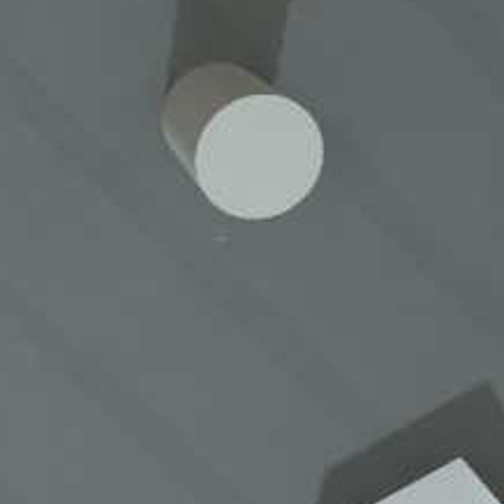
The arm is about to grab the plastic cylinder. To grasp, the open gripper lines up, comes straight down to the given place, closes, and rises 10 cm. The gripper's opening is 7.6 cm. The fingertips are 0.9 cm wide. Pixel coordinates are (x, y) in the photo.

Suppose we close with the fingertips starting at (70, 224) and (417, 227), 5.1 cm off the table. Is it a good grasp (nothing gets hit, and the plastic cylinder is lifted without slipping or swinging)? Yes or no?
No
